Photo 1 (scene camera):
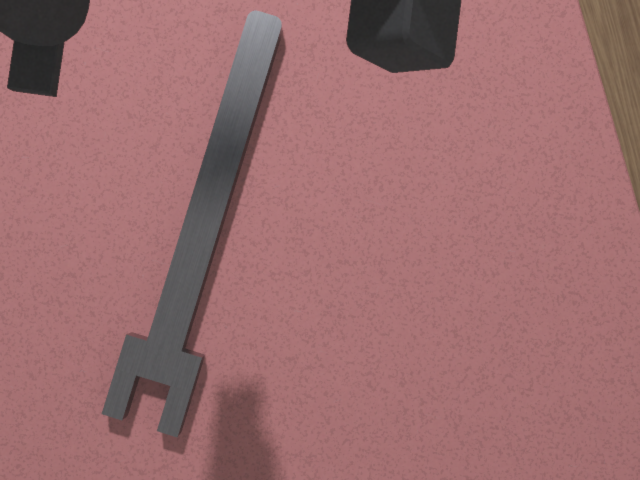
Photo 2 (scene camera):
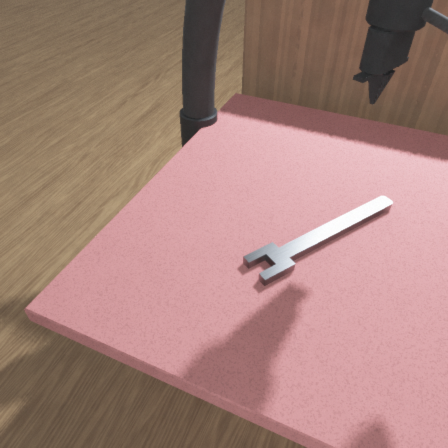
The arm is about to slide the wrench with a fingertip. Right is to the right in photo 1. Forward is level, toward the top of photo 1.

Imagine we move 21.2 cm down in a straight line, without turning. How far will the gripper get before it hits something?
About 19.7 cm
